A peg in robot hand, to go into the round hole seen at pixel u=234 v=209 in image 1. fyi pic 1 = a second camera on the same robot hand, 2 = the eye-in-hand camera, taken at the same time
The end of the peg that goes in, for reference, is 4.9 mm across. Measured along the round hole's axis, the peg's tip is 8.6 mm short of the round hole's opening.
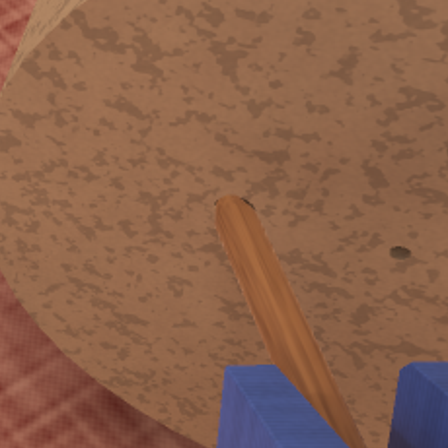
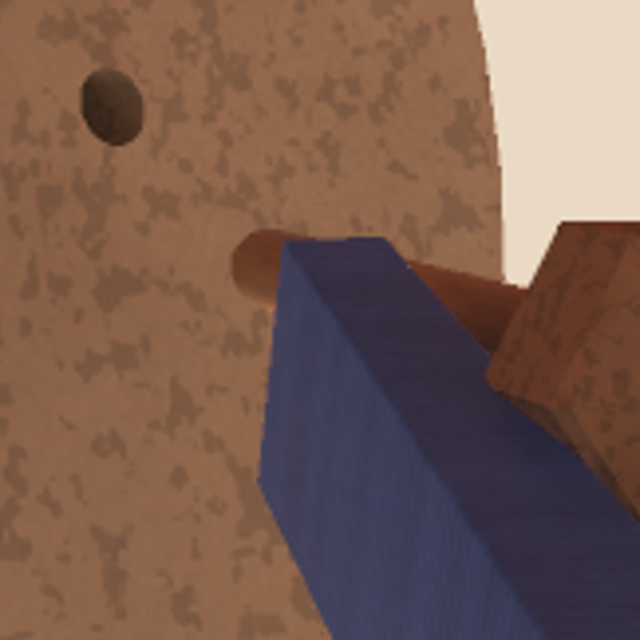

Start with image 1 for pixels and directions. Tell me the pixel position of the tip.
[228, 203]

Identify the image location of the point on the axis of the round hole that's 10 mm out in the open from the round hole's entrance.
[222, 269]

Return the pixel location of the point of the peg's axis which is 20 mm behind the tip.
[285, 331]

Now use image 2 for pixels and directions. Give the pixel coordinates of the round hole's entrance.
[112, 106]

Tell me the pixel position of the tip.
[254, 264]

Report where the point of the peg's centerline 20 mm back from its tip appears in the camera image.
[389, 302]

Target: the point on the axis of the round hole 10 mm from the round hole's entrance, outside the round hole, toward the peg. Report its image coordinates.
[215, 83]

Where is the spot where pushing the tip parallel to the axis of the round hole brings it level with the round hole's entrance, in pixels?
[162, 275]

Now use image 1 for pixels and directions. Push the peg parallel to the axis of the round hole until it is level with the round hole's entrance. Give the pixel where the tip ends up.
[238, 152]

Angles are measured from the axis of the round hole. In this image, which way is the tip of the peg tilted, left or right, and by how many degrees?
Left, 24 degrees

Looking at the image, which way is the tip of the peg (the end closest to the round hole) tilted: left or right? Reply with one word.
left

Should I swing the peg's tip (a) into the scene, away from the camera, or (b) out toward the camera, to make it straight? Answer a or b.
b

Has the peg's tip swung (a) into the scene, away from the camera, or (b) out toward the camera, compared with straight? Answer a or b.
a

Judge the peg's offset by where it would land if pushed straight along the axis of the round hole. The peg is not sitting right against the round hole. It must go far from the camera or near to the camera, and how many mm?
Far from the camera, by 11.3 mm.

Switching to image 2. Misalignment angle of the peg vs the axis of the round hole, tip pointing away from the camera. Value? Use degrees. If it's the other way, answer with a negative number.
+24

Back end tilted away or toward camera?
toward
